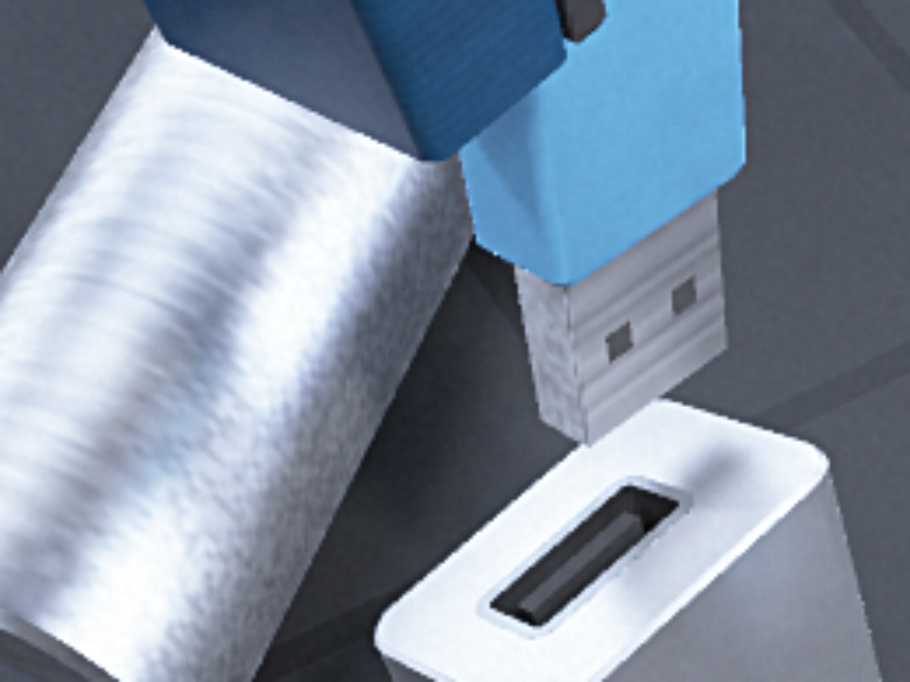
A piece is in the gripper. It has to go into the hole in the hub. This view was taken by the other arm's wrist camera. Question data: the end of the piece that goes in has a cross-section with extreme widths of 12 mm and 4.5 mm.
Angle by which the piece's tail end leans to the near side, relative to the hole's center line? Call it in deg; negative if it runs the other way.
7

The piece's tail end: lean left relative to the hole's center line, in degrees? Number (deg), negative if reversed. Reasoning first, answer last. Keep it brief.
Tip at (634, 385)
20 mm back along its center line: (596, 68)
If it were straight, that would be at (530, 66)
The difference has a component of 60.4 px right
At about 19.19 px/mm, that's 60.4 / 19.19 = 3.1 mm
Its tail end leans asin(3.1 / 20) = 9° that way, so its tip points left
Answer: -9

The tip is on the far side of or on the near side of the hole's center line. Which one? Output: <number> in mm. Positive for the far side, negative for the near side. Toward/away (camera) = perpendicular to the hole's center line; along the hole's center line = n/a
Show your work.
Tip at (634, 385), hole at (584, 554)
Gap along the axis ≈ 4.7 mm
Pushed straight in, it lands at (655, 448)
Its miss has a component of 74.3 px to the far side
Scale that way ≈ 9.15 px/mm
Offset = 74.3 / 9.15 = 8.1 mm
Answer: 8.1
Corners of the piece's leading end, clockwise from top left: (539, 421), (678, 322), (729, 349), (589, 451)
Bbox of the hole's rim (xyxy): [485, 483, 683, 631]
